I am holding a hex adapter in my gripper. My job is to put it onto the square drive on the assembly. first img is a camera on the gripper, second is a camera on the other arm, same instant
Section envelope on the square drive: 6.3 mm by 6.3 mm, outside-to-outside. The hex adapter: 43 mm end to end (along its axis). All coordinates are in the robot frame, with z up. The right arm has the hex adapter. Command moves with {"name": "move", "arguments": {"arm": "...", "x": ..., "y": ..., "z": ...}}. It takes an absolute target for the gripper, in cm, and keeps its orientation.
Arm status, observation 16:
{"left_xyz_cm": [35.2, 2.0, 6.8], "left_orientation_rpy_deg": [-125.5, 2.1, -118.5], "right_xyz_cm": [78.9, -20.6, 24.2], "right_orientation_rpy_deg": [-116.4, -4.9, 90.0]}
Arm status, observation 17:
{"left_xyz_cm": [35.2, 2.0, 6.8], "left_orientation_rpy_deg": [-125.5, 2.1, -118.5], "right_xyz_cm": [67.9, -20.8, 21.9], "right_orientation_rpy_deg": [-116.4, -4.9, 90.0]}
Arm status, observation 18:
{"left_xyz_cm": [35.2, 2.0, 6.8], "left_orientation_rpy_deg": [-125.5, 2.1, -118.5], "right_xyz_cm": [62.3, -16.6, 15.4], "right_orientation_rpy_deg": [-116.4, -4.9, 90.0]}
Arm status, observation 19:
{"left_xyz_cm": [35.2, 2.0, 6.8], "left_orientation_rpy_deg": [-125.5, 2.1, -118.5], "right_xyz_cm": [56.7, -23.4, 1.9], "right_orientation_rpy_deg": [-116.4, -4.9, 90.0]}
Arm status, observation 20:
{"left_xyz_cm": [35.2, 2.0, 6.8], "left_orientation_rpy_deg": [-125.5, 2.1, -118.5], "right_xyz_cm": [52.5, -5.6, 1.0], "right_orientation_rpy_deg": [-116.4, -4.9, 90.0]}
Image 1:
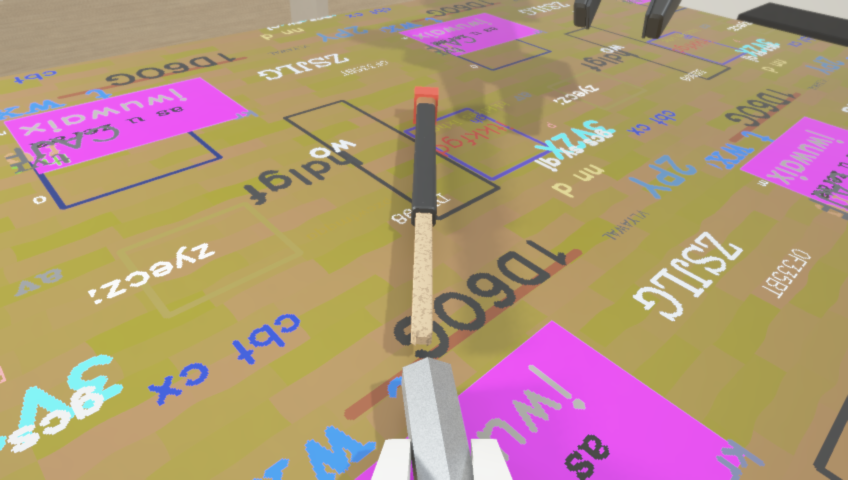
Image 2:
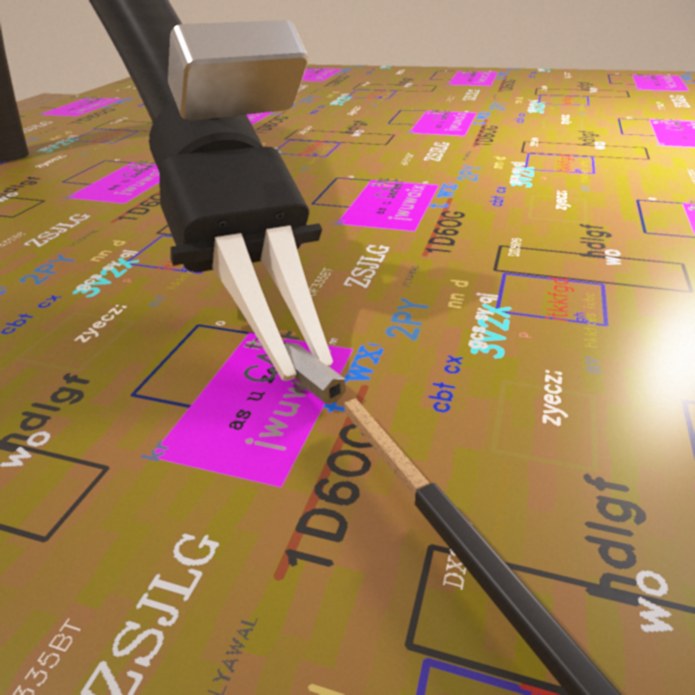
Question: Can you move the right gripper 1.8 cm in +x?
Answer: {"name": "move", "arguments": {"arm": "right", "x": 54.3, "y": -5.6, "z": 1.0}}

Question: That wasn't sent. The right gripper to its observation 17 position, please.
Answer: {"name": "move", "arguments": {"arm": "right", "x": 67.9, "y": -20.8, "z": 21.9}}
